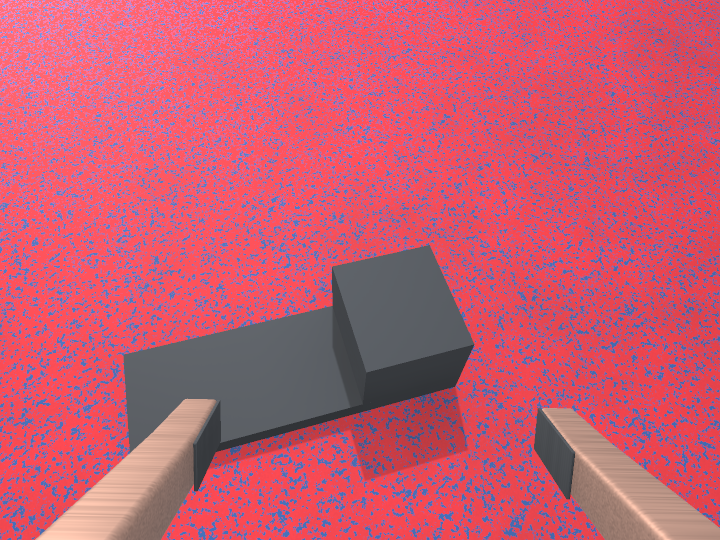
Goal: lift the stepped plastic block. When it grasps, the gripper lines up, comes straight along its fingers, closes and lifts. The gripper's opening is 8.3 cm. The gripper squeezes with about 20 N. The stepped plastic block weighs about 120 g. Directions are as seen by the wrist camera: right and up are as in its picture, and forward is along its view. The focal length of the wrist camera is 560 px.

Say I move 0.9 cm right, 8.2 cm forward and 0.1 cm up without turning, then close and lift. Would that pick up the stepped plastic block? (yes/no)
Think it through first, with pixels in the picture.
Open fingertips: [293, 364] and [495, 370]
Their height above the table: 2.3 cm
Way in: clear.
The fingers overlap it by 2.0 cm from their tips.
Width at the pads: 4.5 cm
Once gripped, the pads press on it about 10° from head-on.
Weight: about 120 g
Center of mass: [345, 346]
The pads can hold that.
Answer: yes
